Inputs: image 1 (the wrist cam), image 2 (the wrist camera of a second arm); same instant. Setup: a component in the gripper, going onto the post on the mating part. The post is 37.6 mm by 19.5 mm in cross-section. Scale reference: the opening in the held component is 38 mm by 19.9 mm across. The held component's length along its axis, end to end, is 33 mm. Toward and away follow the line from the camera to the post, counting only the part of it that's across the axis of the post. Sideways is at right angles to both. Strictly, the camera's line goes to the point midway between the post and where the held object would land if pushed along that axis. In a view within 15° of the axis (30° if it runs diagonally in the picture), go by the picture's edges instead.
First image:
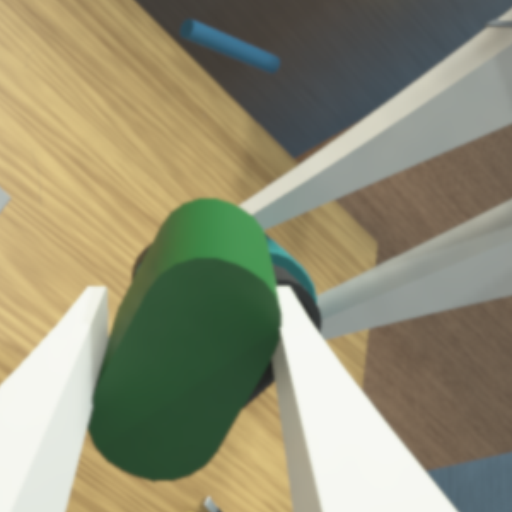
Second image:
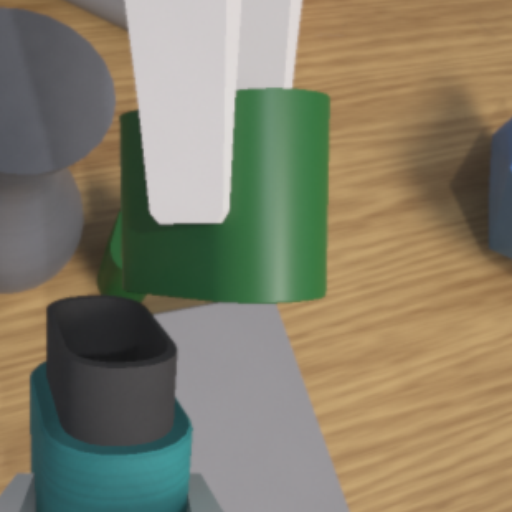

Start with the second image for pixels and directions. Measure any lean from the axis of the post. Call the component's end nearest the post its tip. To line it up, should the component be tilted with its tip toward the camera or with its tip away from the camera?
Tilt it 11° with its tip away from the camera.

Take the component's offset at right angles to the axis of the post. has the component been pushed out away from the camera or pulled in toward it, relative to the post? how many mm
pushed out away from the camera, 6 mm

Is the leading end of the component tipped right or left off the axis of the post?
Right

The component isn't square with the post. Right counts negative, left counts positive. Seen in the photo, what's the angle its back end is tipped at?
3°

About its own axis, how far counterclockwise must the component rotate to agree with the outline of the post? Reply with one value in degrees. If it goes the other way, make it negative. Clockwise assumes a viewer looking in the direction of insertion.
-25

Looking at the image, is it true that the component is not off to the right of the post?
No

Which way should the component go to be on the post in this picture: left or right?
left

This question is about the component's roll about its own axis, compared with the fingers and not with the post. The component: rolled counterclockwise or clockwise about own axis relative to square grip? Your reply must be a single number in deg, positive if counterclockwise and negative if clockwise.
-27
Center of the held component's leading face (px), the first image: [189, 290]
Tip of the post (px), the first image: [245, 352]
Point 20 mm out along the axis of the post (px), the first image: [266, 390]
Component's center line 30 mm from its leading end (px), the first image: [184, 365]
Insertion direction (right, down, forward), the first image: [-0.17, -0.08, 0.98]
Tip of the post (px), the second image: [107, 326]
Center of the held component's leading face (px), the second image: [217, 292]
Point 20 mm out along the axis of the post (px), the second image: [109, 215]
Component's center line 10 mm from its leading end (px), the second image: [217, 237]
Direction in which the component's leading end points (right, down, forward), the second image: [0.02, 0.99, 0.13]
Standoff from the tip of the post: 5 mm
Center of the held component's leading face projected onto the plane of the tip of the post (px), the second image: [215, 320]
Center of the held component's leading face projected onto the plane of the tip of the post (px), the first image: [186, 282]

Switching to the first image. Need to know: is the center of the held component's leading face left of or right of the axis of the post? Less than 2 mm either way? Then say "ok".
Left

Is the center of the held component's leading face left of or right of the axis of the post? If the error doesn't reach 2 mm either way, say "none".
Left

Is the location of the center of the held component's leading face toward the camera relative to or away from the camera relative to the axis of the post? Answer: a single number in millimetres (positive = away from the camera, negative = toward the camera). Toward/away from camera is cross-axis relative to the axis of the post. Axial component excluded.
-20
